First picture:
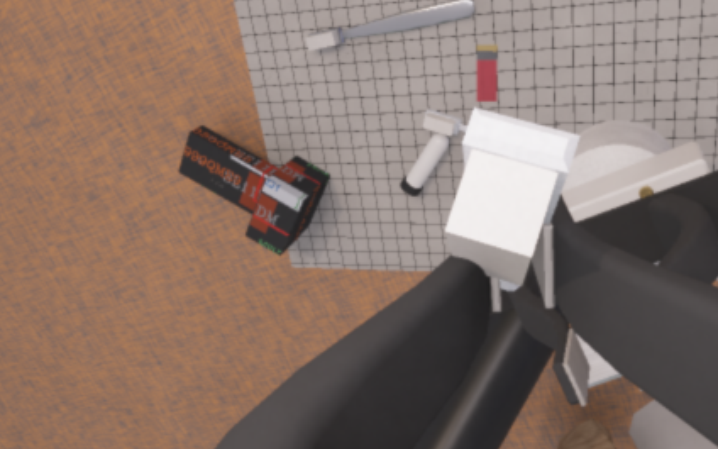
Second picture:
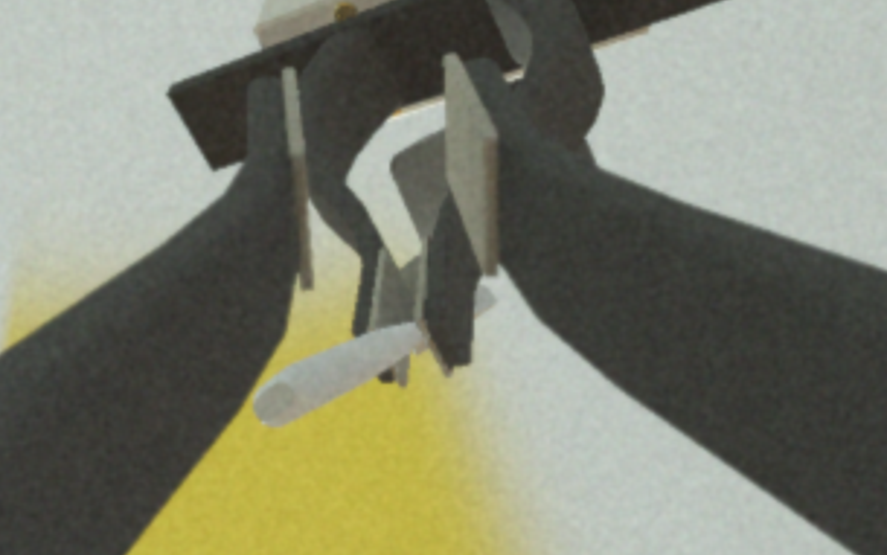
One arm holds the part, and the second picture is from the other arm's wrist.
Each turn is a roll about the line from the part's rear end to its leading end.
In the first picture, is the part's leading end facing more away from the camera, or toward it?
Away
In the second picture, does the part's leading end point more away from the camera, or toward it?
Toward
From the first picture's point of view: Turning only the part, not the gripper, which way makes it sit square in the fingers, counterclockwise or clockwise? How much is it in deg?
22.2° counterclockwise
